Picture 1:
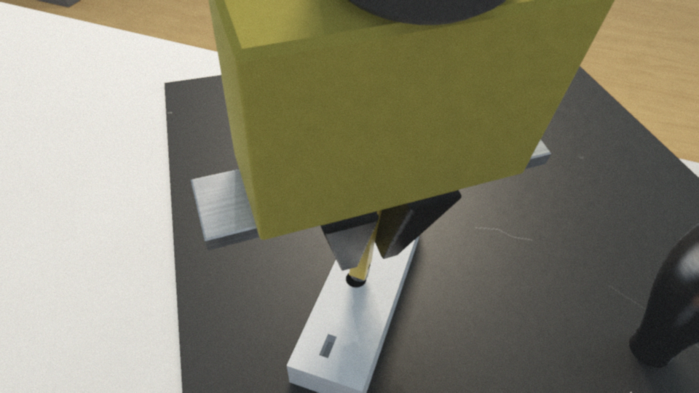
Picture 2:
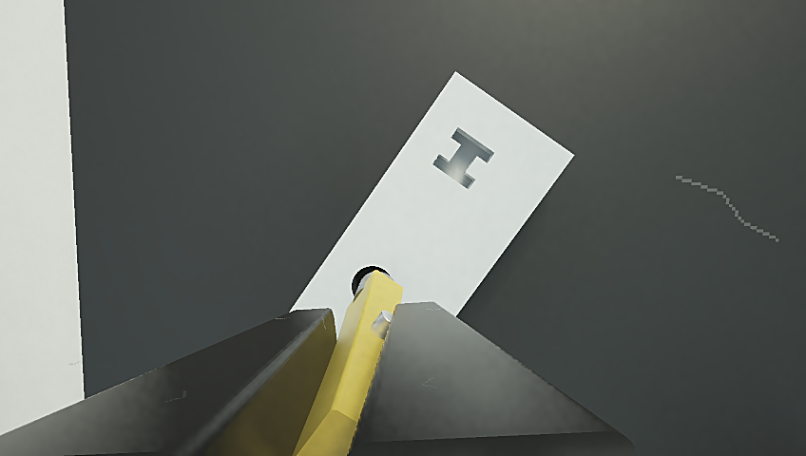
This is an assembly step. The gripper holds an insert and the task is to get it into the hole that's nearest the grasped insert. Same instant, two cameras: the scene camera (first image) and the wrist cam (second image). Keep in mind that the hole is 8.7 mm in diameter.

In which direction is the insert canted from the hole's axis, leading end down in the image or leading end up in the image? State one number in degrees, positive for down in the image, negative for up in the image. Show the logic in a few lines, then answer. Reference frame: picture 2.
Leading end at [377, 288]
30 mm back along its center line: [358, 364]
If it were straight, that would be at [354, 333]
The difference has a component of 32.2 px down in the image
At about 7.07 px/mm, that's 32.2 / 7.07 = 4.6 mm
Its rear end leans asin(4.6 / 30) = 9° that way, so its leading end points up in the image
So: -9
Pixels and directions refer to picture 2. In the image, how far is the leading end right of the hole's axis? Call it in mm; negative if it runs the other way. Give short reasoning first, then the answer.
Leading end at [377, 288], hole at [372, 286]
Gap along the axis ≈ 2.6 mm
Pushed straight in, it lands at [379, 285]
Its miss has a component of 6.9 px right
Scale that way ≈ 4.82 px/mm
Offset = 6.9 / 4.82 = 1.4 mm
So: 1.4
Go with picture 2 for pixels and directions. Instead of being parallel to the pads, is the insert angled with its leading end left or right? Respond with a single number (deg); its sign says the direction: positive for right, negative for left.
0
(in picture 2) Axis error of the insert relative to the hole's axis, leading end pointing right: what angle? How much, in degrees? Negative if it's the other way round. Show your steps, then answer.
Leading end at [377, 288]
30 mm back along its center line: [358, 364]
If it were straight, that would be at [354, 333]
The difference has a component of 3.7 px right
At about 7.19 px/mm, that's 3.7 / 7.19 = 0.5 mm
Its rear end leans asin(0.5 / 30) = 1° that way, so its leading end points left
So: -1
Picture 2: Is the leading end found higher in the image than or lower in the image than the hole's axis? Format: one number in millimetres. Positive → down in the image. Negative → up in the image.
-0.3
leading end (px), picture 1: [359, 273]
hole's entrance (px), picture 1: [356, 278]
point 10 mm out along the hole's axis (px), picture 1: [356, 264]
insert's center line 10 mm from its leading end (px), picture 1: [361, 261]
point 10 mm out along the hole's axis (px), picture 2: [365, 297]
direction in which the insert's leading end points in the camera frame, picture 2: [0.04, -0.23, 0.97]
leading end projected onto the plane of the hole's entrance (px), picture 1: [359, 277]
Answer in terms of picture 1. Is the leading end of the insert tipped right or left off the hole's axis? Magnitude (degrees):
4° left
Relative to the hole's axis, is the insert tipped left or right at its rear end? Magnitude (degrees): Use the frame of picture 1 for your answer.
4° right
